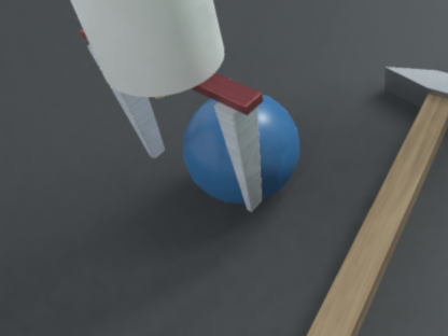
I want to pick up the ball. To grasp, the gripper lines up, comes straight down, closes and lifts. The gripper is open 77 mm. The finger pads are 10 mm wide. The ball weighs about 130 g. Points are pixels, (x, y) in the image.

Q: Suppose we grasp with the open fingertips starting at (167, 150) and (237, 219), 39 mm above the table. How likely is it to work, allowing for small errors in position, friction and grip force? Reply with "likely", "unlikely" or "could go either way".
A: unlikely
